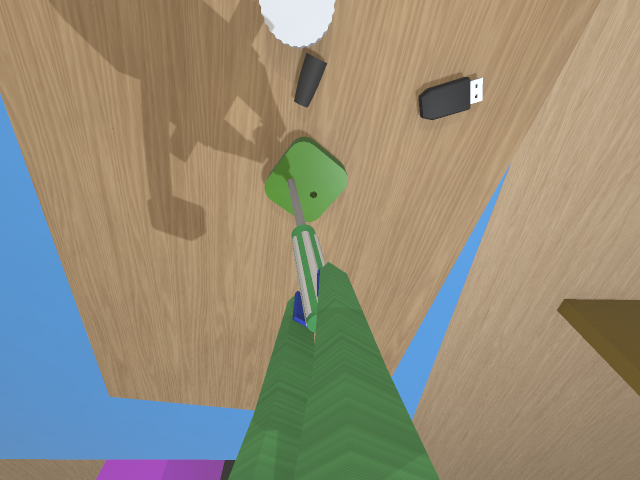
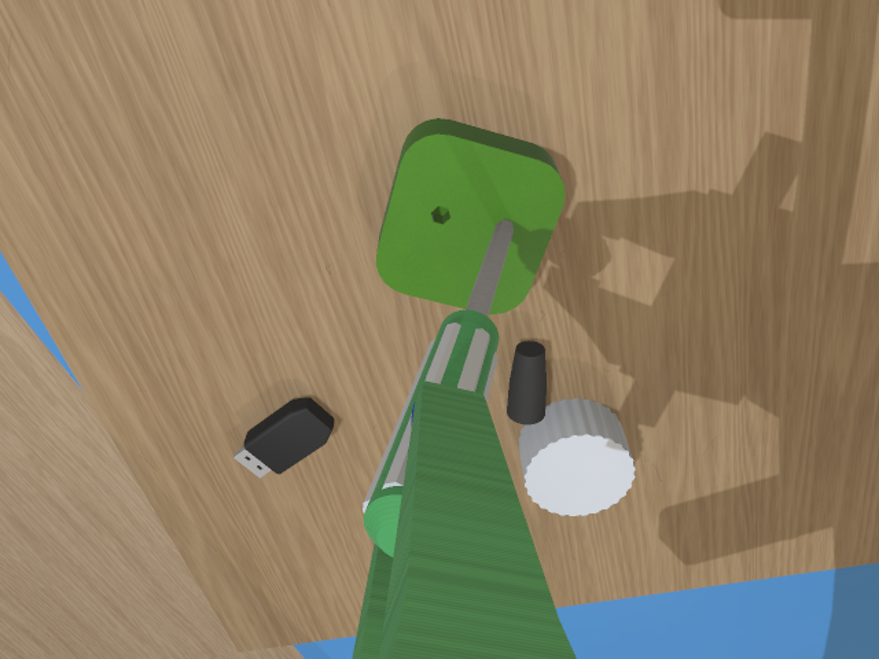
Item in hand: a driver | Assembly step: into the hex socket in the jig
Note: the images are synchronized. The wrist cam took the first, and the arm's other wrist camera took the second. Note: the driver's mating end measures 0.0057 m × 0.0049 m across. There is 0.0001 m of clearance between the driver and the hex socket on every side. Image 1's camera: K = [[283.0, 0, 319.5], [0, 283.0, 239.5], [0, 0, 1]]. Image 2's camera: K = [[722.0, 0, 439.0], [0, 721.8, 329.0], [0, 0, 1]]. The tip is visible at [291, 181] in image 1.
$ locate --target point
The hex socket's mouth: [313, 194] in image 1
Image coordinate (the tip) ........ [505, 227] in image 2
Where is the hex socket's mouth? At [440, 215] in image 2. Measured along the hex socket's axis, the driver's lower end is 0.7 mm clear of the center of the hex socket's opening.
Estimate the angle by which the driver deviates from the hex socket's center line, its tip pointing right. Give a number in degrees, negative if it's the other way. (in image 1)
-11

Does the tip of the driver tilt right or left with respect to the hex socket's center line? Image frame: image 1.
left

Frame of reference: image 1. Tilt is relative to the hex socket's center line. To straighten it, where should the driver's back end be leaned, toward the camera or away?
It should be leaned toward the camera.

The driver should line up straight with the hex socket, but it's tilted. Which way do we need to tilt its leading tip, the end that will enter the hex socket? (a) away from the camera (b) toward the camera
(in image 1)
a

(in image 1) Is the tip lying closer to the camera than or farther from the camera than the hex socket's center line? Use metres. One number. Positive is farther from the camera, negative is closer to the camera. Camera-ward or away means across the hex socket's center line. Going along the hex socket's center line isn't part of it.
-0.008

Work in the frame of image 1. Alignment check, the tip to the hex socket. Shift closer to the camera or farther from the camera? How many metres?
0.008 m farther

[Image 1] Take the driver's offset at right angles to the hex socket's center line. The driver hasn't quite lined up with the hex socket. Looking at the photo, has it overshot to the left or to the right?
It has overshot to the left.
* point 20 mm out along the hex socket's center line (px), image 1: [313, 206]
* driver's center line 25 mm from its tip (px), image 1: [295, 198]
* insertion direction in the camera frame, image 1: [-0.01, -0.53, 0.85]
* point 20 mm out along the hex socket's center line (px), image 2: [441, 244]
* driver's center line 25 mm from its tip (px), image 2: [493, 261]
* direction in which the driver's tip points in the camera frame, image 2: [0.20, -0.49, 0.85]
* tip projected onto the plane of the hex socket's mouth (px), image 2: [505, 226]
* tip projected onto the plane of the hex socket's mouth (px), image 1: [291, 181]

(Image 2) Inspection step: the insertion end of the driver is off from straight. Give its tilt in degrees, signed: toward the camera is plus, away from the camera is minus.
-3°

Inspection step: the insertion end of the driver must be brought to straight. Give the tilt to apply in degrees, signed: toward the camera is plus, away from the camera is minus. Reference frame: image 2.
3°

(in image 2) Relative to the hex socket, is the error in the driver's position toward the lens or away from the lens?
Away from the lens

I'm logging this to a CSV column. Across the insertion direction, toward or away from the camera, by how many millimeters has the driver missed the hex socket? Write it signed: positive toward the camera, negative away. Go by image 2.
-6
